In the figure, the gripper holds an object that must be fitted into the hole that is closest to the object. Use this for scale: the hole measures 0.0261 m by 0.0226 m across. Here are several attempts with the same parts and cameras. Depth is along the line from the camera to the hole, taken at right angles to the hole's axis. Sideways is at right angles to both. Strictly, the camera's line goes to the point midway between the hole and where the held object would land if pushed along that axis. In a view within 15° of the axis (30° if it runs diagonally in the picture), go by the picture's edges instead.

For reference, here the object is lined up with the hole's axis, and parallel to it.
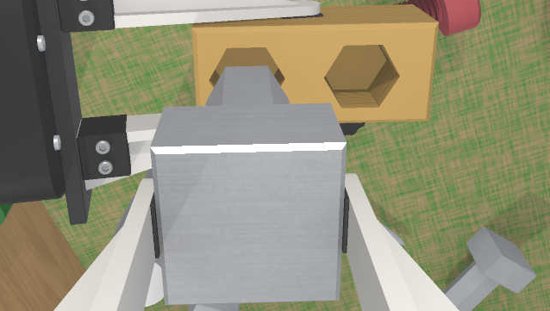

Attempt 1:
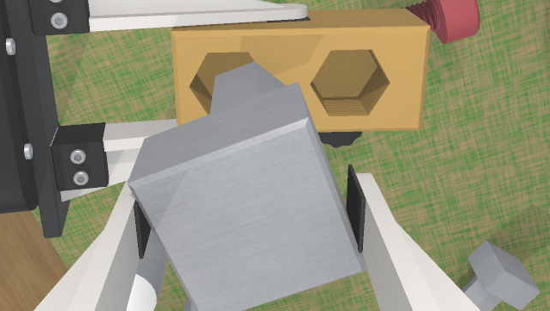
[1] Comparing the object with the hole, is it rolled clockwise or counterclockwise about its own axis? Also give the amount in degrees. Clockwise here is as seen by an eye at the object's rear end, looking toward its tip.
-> counterclockwise, 20.3 degrees

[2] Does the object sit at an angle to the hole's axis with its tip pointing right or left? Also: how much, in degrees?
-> left, 0.6 degrees

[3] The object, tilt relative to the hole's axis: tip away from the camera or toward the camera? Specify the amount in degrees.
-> toward, 1.1 degrees

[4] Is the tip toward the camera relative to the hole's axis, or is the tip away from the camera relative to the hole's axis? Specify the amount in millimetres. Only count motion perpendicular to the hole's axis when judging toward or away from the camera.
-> away, 1 mm
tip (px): (248, 100)
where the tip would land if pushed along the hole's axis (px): (248, 89)
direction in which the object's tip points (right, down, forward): [-0.02, -0.36, 0.93]

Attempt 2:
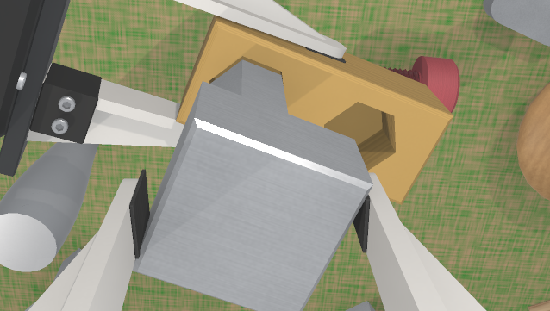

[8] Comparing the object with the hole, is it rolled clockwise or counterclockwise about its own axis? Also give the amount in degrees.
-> 0.0 degrees

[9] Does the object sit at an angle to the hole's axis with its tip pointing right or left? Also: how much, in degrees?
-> right, 0.3 degrees

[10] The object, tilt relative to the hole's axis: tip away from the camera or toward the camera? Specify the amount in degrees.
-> toward, 0.2 degrees

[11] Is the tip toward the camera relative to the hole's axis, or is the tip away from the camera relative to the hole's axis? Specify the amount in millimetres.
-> 0 mm
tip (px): (248, 99)
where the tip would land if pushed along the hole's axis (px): (248, 95)
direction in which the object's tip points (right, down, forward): [-0.01, -0.37, 0.93]

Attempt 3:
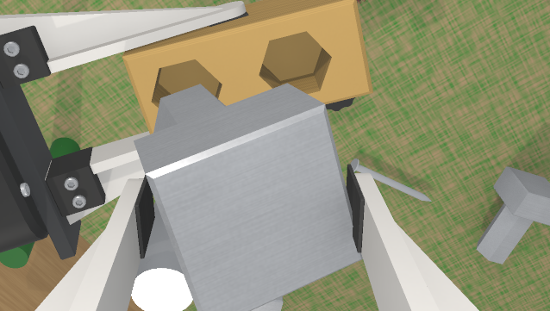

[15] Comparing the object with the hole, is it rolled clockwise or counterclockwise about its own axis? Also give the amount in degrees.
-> counterclockwise, 0.8 degrees

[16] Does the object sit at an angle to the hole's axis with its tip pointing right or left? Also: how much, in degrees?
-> left, 13.8 degrees

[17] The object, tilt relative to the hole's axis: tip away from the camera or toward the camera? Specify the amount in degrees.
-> away, 12.0 degrees

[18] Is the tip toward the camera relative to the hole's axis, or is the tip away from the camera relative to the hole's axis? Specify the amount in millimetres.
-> toward, 2 mm
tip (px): (191, 123)
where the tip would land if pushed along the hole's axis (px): (197, 90)
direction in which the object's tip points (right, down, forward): [-0.30, -0.23, 0.92]

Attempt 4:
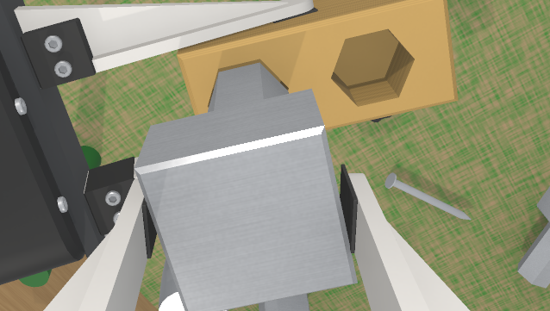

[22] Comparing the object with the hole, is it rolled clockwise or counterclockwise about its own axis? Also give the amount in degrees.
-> 0.0 degrees

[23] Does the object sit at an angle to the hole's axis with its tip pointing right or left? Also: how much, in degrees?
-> left, 0.1 degrees

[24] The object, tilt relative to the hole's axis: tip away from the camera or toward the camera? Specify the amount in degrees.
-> away, 0.6 degrees

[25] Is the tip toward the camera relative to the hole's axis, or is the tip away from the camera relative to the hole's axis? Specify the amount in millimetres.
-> 0 mm
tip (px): (247, 100)
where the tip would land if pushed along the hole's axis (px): (247, 98)
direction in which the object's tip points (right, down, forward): [-0.02, -0.36, 0.93]

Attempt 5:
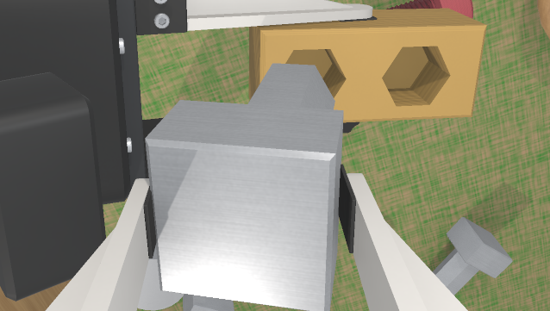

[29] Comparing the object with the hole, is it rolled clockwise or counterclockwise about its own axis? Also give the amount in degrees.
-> counterclockwise, 1.6 degrees

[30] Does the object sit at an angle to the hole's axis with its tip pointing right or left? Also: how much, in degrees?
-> right, 19.8 degrees

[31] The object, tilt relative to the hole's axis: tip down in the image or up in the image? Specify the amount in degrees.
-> up, 1.1 degrees

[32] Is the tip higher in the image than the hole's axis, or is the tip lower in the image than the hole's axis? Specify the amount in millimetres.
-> higher, 4 mm
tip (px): (293, 98)
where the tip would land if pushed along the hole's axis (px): (278, 71)
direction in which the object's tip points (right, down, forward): [0.21, -0.37, 0.90]

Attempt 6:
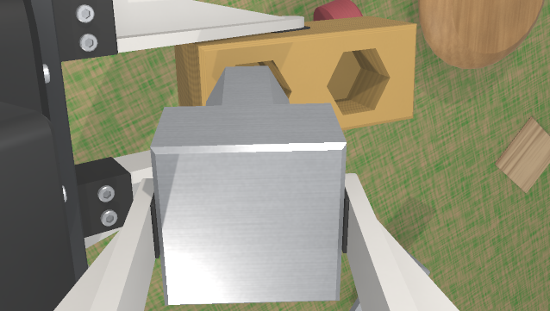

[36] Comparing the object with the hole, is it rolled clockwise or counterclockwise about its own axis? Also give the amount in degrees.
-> 0.0 degrees

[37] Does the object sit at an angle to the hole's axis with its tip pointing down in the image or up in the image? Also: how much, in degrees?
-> up, 17.1 degrees

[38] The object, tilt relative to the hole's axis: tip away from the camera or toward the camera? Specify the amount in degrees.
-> away, 14.4 degrees

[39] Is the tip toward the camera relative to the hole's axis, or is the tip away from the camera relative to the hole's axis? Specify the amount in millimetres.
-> toward, 6 mm
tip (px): (247, 100)
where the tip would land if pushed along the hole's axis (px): (237, 94)
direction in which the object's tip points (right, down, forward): [-0.02, -0.36, 0.93]
